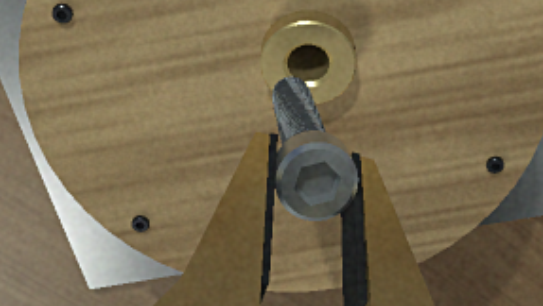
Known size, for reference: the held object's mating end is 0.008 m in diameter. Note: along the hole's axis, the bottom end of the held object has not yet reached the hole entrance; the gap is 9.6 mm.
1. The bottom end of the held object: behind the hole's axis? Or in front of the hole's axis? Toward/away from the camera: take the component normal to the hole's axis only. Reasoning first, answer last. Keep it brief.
Tip at (290, 94), hole at (308, 65)
Gap along the axis ≈ 9.6 mm
Pushed straight in, it lands at (291, 71)
Its miss has a component of 6.2 px away from the viewer
Scale that way ≈ 4.12 px/mm
Offset = 6.2 / 4.12 = 1.5 mm
So: behind
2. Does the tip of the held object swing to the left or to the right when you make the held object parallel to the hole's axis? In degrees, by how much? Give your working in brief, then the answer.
Tip at (290, 94)
50 mm back along its center line: (313, 171)
If it were straight, that would be at (286, 255)
The difference has a component of 26.0 px to the right
At about 6.4 px/mm, that's 26.0 / 6.4 = 4.1 mm
Its tail end leans asin(4.1 / 50) = 5° that way, so its tip points to the left
So: right, 5°
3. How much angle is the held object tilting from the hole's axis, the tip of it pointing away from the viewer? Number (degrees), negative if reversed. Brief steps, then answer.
Tip at (290, 94)
50 mm back along its center line: (313, 171)
If it were straight, that would be at (286, 255)
The difference has a component of 74.8 px toward the viewer
At about 5.06 px/mm, that's 74.8 / 5.06 = 14.8 mm
Its tail end leans asin(14.8 / 50) = 17° that way, so its tip points away from the viewer
So: +17
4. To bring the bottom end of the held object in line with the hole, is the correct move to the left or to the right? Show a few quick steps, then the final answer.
Tip at (290, 94), hole at (308, 65)
Gap along the axis ≈ 9.6 mm
Pushed straight in, it lands at (291, 71)
Its miss has a component of 17.1 px to the left
Scale that way ≈ 4.74 px/mm
Offset = 17.1 / 4.74 = 3.6 mm
So: right
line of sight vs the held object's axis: 14°
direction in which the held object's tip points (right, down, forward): [-0.13, -0.25, 0.96]
